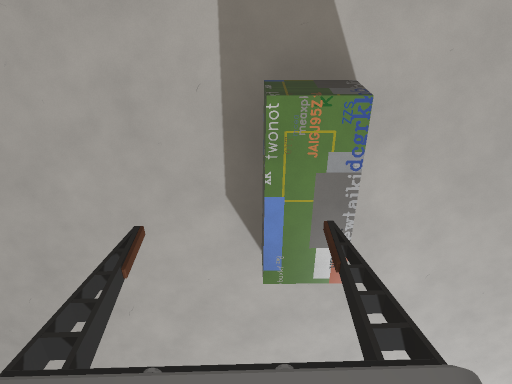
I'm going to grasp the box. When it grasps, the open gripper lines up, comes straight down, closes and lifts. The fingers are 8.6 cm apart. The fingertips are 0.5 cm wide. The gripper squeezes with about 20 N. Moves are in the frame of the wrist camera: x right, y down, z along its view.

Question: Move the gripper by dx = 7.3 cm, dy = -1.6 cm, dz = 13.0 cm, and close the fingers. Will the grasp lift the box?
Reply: No

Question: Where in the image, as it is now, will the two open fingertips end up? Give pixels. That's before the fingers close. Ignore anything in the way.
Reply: [279, 194] and [383, 191]

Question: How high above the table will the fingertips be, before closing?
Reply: 2.8 cm

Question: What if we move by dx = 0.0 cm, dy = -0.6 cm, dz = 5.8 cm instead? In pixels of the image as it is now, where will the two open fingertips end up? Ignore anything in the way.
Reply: [171, 211] and [306, 208]

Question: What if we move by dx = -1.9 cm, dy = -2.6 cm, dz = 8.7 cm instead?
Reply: [155, 180] and [275, 177]

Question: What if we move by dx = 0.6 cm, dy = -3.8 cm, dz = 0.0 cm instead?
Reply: [157, 151] and [336, 147]

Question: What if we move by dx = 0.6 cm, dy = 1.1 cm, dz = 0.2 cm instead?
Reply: [157, 253] and [334, 248]

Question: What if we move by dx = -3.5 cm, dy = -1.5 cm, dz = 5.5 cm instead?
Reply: [115, 197] and [251, 193]

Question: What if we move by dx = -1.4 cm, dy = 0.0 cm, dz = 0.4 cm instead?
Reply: [119, 229] and [293, 224]

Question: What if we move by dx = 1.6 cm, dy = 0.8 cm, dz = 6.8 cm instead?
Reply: [200, 231] and [329, 228]

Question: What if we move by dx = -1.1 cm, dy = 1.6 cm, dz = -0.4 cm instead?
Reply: [117, 264] and [300, 259]
